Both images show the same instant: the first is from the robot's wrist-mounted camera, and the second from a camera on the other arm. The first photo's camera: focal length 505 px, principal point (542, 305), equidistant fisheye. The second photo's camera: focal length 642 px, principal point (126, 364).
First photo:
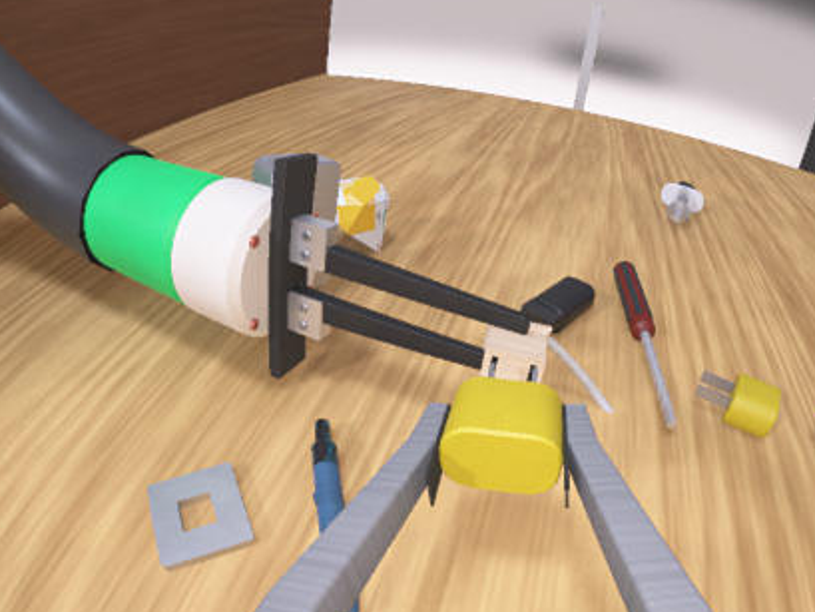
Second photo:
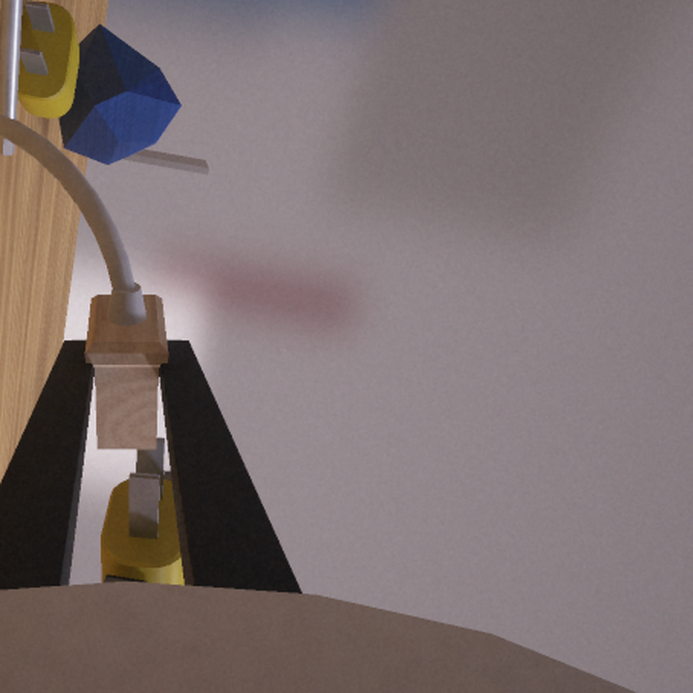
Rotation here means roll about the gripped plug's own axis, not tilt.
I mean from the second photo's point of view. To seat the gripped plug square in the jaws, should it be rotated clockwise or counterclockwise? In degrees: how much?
clockwise, 6°

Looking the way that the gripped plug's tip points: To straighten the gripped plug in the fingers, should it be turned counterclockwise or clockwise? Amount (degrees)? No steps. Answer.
counterclockwise, 6°

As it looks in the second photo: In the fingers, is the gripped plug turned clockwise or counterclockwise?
counterclockwise
